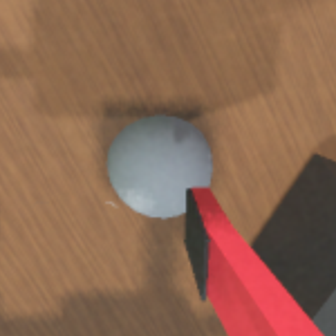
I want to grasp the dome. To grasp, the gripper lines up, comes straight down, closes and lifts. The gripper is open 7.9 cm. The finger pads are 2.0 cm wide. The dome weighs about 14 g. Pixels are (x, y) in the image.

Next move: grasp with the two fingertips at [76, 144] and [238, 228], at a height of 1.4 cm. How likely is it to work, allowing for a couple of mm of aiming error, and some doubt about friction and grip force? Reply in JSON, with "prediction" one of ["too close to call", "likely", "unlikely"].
{"prediction": "too close to call"}
